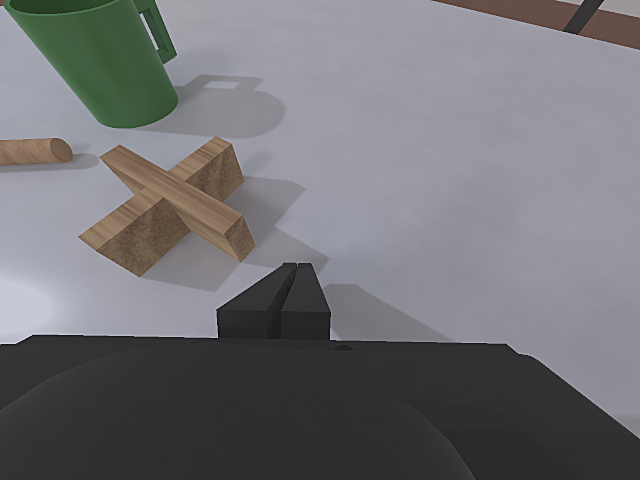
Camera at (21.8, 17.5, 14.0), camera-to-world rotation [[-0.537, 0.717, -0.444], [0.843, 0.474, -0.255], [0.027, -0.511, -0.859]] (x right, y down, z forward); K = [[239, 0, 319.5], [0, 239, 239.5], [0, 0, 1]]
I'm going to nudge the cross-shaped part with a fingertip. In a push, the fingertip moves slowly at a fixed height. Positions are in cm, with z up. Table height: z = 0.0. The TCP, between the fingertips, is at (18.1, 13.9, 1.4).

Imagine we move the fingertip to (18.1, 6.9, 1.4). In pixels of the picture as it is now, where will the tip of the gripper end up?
(205, 220)

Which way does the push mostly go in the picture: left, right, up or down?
left

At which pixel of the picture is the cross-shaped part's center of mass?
(179, 202)

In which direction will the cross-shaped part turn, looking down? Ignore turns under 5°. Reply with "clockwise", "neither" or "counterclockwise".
neither

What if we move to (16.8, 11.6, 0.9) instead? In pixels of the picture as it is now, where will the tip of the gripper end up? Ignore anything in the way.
(279, 244)
